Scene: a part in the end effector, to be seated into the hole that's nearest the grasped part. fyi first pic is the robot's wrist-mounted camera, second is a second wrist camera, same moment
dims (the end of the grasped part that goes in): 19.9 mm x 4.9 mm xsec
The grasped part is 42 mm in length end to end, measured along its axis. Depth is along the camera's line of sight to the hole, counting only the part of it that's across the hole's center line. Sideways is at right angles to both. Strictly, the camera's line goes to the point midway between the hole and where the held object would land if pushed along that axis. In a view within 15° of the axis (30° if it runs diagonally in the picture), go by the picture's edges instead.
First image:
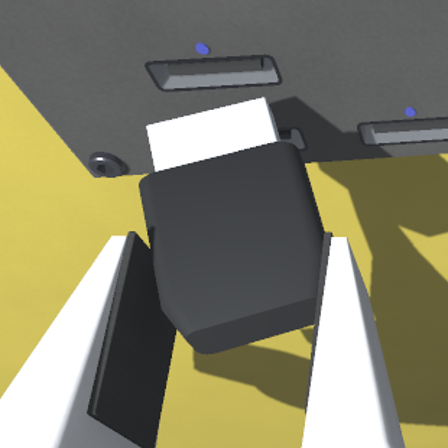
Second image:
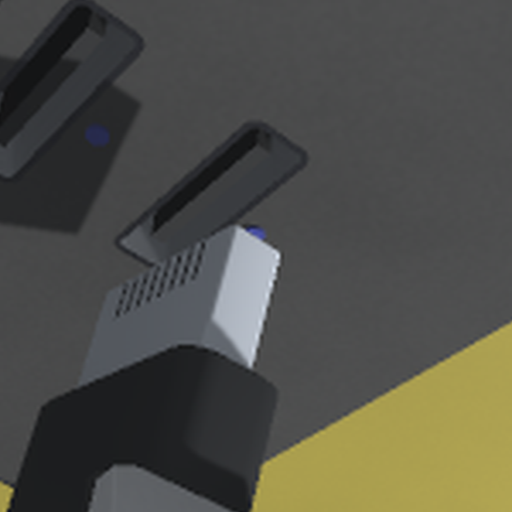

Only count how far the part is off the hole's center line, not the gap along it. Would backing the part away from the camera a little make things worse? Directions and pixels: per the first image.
Yes
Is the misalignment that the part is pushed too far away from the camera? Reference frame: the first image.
Yes
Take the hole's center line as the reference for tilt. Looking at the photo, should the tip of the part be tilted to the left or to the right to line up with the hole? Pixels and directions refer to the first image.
To the right.
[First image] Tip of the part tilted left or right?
Left
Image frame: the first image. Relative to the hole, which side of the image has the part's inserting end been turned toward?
Left
